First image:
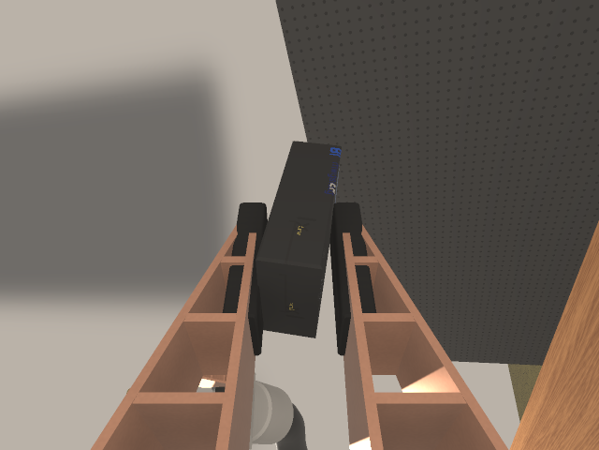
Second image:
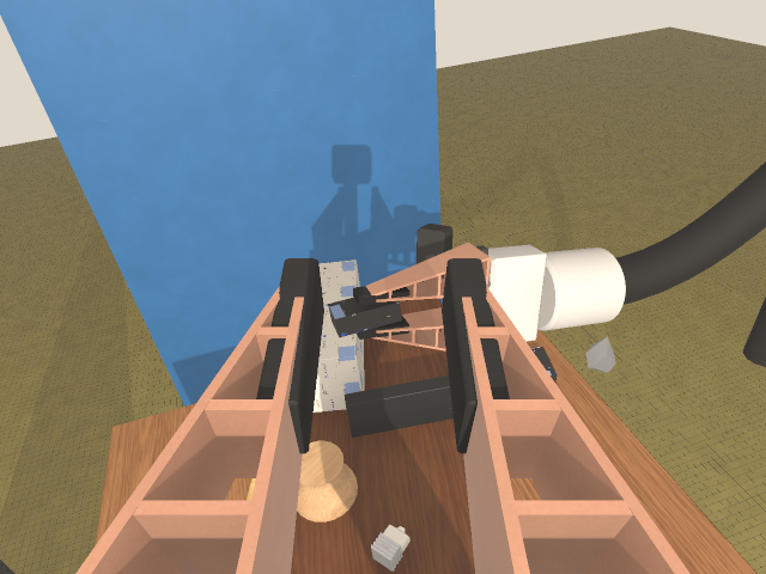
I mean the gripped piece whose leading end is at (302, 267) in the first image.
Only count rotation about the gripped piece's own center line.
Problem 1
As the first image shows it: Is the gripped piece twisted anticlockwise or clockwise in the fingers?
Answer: clockwise
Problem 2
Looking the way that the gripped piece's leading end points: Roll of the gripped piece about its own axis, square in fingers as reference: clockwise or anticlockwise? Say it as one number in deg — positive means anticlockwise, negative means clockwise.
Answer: -9
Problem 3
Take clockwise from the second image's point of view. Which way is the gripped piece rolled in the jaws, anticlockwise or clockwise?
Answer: anticlockwise
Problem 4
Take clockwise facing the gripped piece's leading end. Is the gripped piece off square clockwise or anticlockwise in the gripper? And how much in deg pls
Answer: 9 degrees anticlockwise
